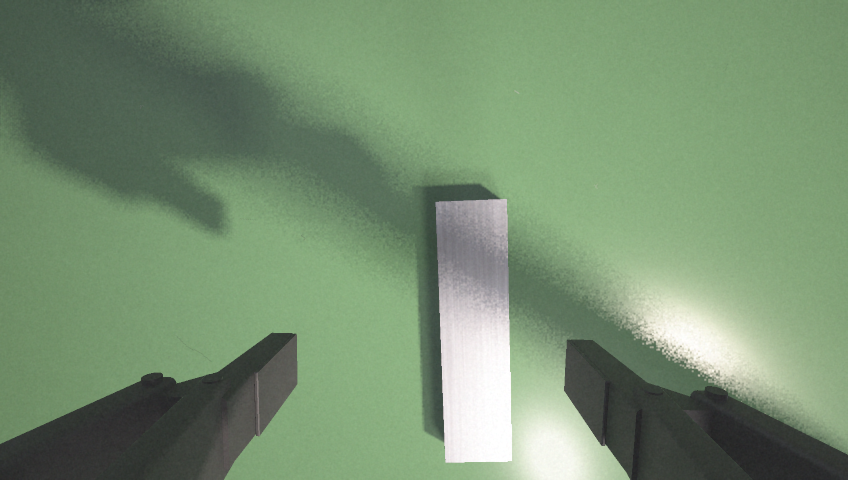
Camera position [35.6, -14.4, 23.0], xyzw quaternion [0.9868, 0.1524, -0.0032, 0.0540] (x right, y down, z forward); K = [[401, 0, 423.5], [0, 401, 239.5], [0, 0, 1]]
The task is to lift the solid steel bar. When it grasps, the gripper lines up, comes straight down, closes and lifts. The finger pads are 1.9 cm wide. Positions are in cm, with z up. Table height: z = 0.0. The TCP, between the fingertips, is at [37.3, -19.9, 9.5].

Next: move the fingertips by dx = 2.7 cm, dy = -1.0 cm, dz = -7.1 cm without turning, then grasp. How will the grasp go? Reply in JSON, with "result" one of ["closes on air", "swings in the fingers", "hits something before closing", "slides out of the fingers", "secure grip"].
{"result": "closes on air"}

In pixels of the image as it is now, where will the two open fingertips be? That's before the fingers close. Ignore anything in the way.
[384, 338] and [562, 342]

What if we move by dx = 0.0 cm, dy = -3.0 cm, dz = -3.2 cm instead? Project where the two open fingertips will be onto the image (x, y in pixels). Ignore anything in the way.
[303, 391] and [518, 396]

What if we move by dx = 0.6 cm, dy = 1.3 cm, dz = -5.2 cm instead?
[353, 295] and [550, 299]
